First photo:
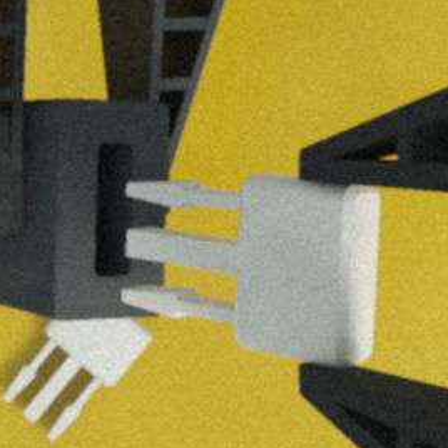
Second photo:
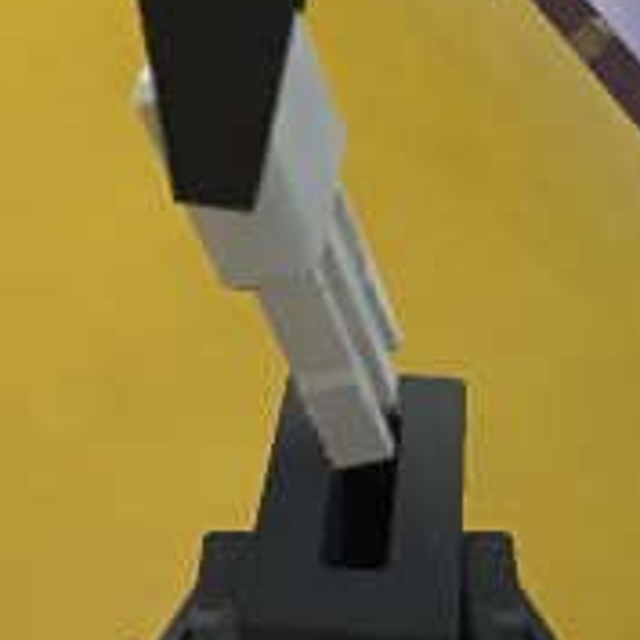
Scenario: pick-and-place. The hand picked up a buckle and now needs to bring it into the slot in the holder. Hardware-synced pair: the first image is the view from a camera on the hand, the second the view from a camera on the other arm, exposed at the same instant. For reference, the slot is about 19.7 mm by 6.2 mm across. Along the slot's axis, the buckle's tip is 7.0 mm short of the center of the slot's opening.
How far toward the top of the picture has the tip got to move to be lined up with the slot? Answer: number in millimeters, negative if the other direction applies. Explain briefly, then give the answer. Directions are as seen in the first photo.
Tip at (136, 241), slot at (114, 209)
Gap along the axis ≈ 7.0 mm
Pushed straight in, it lands at (111, 237)
Its miss has a component of 28.0 px toward the bottom of the picture
Scale that way ≈ 6.82 px/mm
Offset = 28.0 / 6.82 = 4.1 mm
Answer: 4.1

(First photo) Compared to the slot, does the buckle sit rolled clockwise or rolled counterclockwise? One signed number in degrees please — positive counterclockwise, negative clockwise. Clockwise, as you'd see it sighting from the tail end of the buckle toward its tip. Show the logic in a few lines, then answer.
Across its tip, its midline runs from (133, 299) to (138, 181)
Matched to the slot, that would run from (132, 300) to (140, 181)
So it's rolled about 2° counterclockwise
Answer: 2

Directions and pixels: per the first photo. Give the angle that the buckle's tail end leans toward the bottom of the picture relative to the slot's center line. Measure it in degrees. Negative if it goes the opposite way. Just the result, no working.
1

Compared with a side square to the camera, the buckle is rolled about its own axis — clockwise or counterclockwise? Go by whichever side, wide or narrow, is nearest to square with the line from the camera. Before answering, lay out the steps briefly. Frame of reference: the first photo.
Across its tip, its midline runs from (133, 299) to (138, 181)
Square to the camera, that would run from (127, 300) to (145, 182)
So it's rolled about 10° counterclockwise
Answer: Counterclockwise

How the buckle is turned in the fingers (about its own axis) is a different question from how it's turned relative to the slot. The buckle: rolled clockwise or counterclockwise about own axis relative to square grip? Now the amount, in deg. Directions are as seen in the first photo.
Counterclockwise, 1 deg

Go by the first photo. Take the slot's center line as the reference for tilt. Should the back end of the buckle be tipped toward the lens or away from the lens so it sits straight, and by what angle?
Toward the lens, 19°

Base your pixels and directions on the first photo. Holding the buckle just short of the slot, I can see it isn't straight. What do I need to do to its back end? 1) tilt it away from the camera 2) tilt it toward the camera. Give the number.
2
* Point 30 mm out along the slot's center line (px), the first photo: (231, 221)
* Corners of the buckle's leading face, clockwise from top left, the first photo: (126, 182), (150, 181), (145, 297), (121, 301)
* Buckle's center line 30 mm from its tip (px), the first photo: (315, 269)
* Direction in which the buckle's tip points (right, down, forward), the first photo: [-0.77, -0.07, 0.64]
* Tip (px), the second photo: (370, 399)
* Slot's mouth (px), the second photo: (363, 485)
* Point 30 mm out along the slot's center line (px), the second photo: (362, 211)
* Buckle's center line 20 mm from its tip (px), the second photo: (292, 214)
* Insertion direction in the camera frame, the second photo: [0.01, 0.75, 0.67]
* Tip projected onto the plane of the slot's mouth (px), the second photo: (370, 453)
